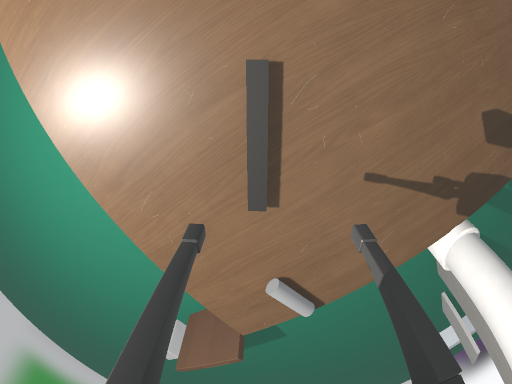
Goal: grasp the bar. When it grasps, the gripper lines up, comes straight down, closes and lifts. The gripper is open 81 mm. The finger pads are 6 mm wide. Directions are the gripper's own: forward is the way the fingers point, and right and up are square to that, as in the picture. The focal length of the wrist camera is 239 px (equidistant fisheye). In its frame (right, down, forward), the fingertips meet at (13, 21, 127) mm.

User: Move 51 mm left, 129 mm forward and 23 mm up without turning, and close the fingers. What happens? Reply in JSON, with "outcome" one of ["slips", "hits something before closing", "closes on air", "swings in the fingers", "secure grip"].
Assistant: {"outcome": "hits something before closing"}

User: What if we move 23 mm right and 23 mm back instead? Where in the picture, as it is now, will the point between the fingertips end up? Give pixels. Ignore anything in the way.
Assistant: (331, 259)

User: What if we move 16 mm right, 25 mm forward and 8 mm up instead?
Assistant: (303, 198)

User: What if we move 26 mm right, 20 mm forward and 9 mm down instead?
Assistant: (317, 225)

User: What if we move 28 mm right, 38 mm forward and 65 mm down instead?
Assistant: (306, 269)

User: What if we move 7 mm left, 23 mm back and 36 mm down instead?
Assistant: (266, 308)

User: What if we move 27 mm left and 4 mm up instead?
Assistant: (229, 224)

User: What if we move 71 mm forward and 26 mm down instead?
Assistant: (273, 209)

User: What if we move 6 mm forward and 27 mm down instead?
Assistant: (277, 261)
